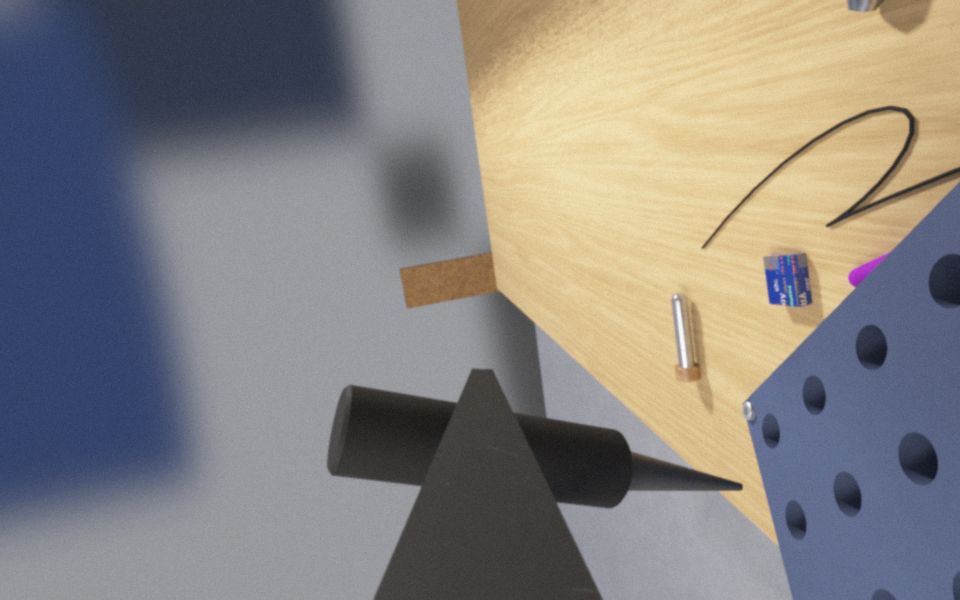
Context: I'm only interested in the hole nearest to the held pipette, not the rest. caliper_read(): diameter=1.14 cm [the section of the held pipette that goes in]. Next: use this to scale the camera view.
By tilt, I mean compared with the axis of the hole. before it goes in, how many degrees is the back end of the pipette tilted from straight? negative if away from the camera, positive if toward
+20°

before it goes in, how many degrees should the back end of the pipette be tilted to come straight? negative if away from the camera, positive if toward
-20°

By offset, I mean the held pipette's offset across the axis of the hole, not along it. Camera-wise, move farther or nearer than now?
Nearer

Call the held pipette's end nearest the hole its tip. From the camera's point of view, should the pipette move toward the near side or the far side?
Toward the near side.

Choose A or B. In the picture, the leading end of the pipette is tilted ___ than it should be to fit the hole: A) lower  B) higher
A

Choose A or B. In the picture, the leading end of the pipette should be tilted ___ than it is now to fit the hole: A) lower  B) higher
B

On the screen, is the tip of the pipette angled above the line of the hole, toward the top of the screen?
No

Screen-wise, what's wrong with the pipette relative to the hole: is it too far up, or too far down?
It's too far up on the screen.

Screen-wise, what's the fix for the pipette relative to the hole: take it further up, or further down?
Take it further down on the screen.
